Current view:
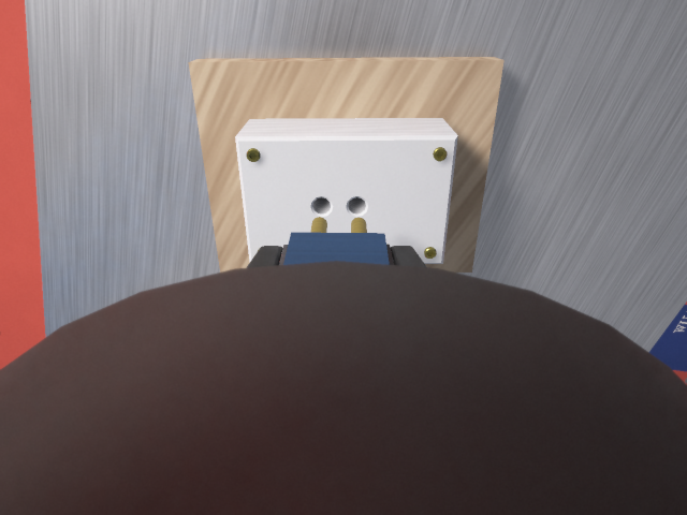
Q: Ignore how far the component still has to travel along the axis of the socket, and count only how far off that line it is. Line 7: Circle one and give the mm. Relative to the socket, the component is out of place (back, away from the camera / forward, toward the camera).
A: Forward, toward the camera, 1.0 mm
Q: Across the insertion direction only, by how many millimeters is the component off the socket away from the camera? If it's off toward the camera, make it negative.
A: -1.0 mm
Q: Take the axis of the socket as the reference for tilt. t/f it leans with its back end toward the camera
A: false
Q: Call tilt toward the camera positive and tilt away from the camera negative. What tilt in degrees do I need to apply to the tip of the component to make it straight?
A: -2°
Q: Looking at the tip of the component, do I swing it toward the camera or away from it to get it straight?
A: Away
